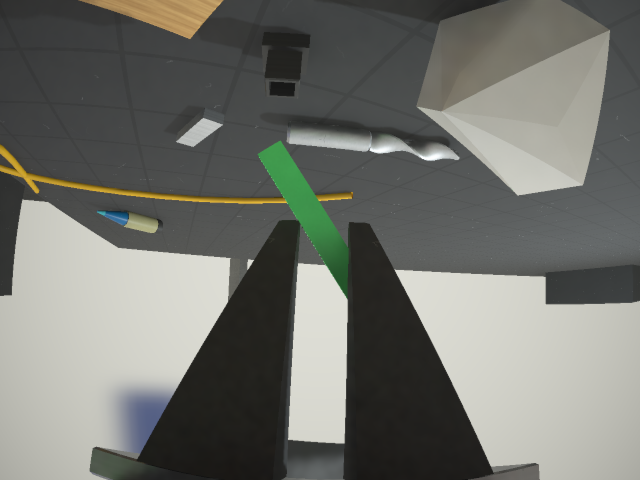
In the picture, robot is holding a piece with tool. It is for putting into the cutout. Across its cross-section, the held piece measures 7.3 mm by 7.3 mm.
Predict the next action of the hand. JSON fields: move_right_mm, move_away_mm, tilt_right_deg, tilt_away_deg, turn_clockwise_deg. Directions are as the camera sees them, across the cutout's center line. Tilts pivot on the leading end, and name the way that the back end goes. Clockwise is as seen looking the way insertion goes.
{"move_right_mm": 1.6, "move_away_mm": -1.0, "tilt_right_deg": -35, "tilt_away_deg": -1, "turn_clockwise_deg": 6}

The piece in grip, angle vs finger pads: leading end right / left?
Left
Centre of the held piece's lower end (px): [270, 151]
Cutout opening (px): [281, 89]
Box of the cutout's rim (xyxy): [268, 81, 295, 96]
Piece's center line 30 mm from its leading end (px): [326, 240]
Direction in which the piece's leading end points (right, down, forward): [-0.53, -0.85, 0.02]
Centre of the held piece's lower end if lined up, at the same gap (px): [276, 150]
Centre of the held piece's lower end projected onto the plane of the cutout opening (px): [276, 90]
